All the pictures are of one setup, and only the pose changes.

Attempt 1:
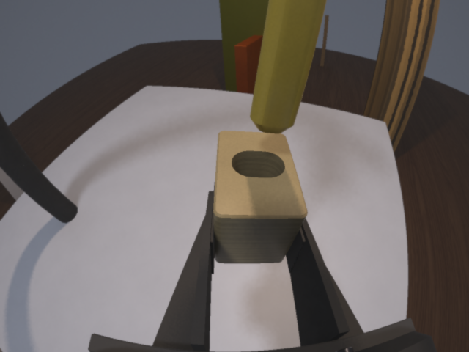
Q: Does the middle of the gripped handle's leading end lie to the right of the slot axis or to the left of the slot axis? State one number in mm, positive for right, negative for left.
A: 2.0
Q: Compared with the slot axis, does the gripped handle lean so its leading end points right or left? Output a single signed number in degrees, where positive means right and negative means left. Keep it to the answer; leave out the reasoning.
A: -2.7
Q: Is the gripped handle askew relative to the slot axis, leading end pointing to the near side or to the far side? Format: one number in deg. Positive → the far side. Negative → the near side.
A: -0.9

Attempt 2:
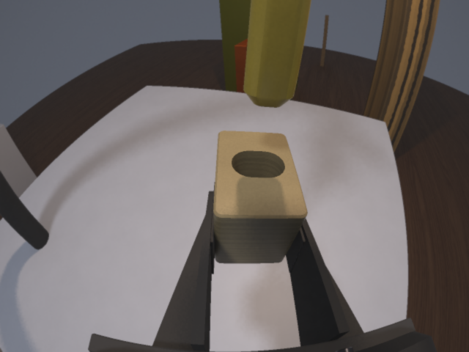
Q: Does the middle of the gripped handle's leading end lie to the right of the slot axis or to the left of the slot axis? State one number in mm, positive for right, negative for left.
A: -0.4
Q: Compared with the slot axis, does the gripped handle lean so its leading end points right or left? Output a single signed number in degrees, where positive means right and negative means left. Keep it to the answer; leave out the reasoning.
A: 0.0
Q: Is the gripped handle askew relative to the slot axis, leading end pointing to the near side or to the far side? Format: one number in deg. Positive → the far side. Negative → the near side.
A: 0.0

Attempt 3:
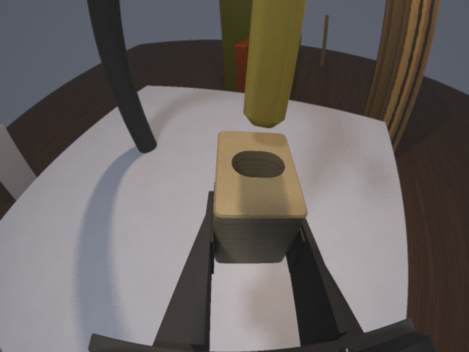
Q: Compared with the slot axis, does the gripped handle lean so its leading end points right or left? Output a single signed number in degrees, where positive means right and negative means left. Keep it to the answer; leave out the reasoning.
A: 0.1
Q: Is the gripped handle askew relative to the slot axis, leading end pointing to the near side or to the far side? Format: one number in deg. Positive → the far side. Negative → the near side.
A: -0.3

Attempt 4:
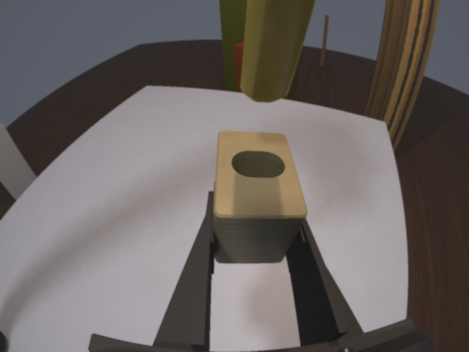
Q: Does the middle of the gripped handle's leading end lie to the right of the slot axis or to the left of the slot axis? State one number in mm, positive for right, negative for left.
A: -2.1
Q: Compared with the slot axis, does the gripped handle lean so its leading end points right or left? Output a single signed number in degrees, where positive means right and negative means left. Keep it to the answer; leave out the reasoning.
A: -2.7
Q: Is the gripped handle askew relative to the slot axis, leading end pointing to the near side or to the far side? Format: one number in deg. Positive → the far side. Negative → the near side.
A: 21.6

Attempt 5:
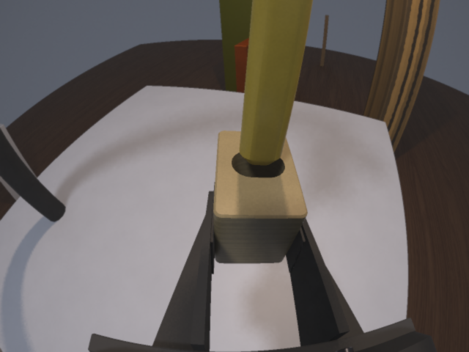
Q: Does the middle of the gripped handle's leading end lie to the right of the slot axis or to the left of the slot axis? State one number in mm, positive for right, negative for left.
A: 0.0
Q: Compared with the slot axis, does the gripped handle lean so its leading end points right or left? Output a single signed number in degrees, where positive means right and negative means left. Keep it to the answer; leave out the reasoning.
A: 0.0
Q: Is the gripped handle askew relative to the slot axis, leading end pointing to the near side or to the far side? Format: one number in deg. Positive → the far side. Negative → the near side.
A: 0.0
